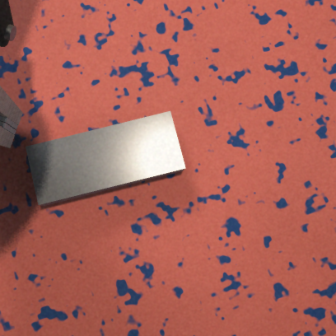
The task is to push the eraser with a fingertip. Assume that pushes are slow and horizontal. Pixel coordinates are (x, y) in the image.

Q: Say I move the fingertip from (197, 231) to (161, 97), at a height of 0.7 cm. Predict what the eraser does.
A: It slides, and turns counterclockwise by about 55° (seen from above).

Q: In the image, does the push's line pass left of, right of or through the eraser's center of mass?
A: Right of it

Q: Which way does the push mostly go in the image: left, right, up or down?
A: up
